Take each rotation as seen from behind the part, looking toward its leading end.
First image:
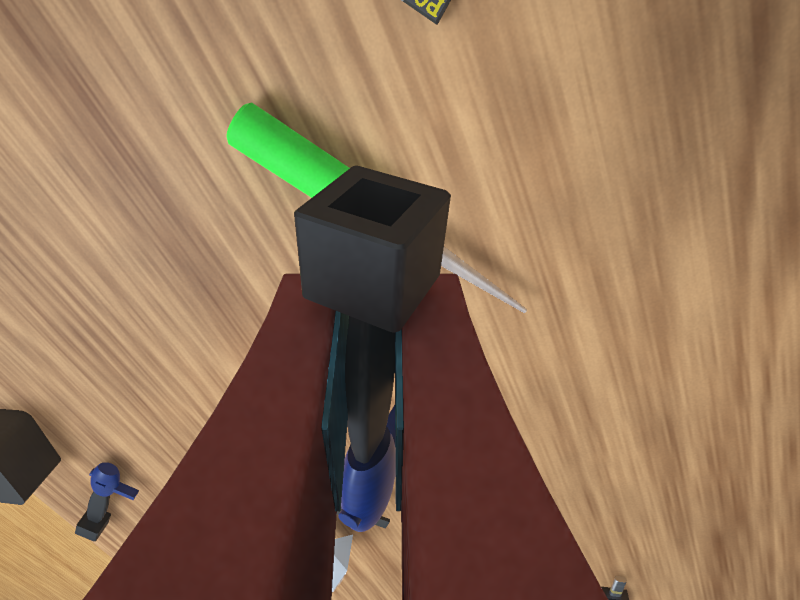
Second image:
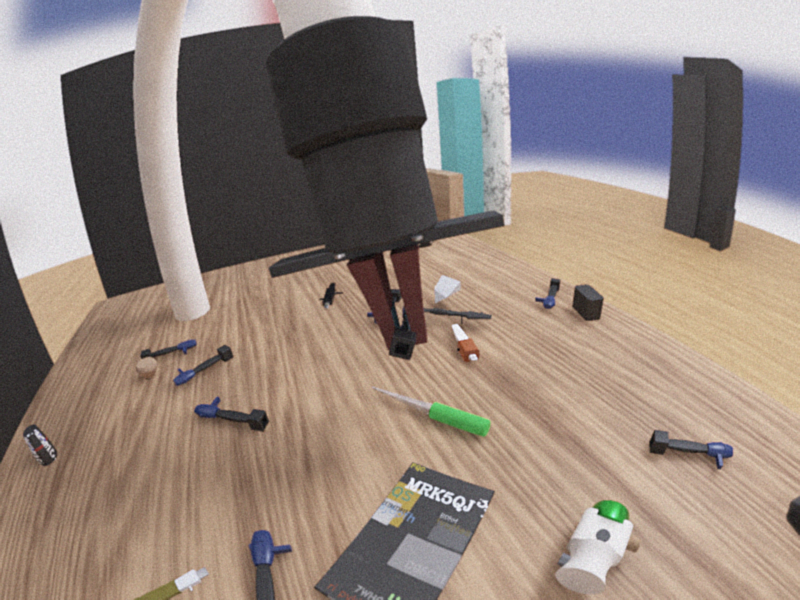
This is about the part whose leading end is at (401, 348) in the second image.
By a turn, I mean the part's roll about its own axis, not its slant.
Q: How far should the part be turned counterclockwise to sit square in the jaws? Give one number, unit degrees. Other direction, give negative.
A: -27
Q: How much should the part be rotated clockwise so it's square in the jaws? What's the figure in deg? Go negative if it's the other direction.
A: +27
